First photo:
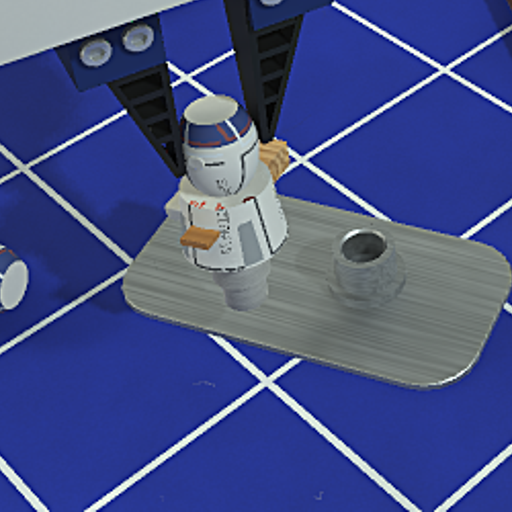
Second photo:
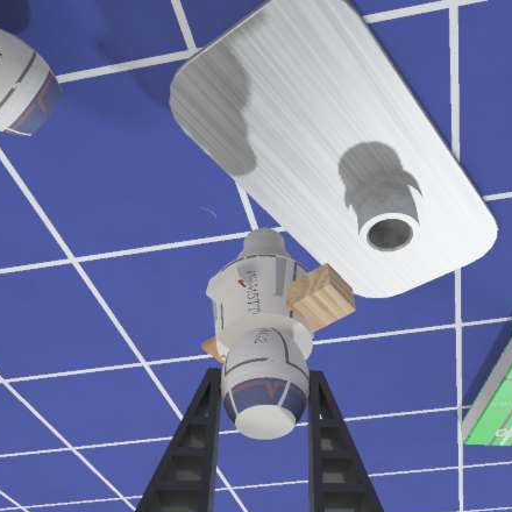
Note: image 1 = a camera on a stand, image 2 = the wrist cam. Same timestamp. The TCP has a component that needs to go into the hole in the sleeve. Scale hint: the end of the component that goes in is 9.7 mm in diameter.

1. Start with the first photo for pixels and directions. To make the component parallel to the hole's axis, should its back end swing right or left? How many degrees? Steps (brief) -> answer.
Tip at (246, 297)
50 mm back along its center line: (211, 111)
If it were straight, that would be at (213, 125)
The difference has a component of 0.3 px left
At about 5.01 px/mm, that's 0.3 / 5.01 = 0.1 mm
Its back end leans asin(0.1 / 50) = 0° that way
Answer: 0°
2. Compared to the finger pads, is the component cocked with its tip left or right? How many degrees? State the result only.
left, 2°
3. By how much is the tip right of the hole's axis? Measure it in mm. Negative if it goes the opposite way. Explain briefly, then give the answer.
Tip at (246, 297), hole at (363, 245)
Gap along the axis ≈ 1.8 mm
Pushed straight in, it lands at (247, 302)
Its miss has a component of 122.8 px left
Scale that way ≈ 4.44 px/mm
Offset = 122.8 / 4.44 = 27.7 mm
Answer: -27.7
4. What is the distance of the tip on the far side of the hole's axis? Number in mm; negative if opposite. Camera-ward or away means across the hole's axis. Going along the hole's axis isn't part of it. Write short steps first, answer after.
The first photo: tip at (246, 297), hole at (363, 245)
The second photo: tip at (264, 242), hole at (389, 235)
Let g be the gap along the axis, d the offset away from the first photo's camera, and s the offset to the right in the first photo
s ≈ -27.7 mm
In the first photo it looks -7.7 mm out along the axis: 0.71 g + 0.7 d + 0.04 s = -7.7
In the second photo it looks -2.8 mm out along the axis: 0.71 g - 0.59 d + 0.39 s = -2.8
Solving: g = 1.9 mm, d = -11.3 mm
Answer: -11.3
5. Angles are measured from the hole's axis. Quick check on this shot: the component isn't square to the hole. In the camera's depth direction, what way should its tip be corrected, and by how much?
Away from the camera, 6°
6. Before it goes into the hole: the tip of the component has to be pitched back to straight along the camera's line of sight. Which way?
Away from the lens
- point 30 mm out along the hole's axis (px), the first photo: (351, 148)
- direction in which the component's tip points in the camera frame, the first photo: [0.05, 0.86, 0.51]
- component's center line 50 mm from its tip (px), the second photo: (265, 420)
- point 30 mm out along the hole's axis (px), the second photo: (404, 337)
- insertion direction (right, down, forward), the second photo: [-0.01, -0.76, 0.65]
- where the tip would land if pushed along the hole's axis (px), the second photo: (264, 237)
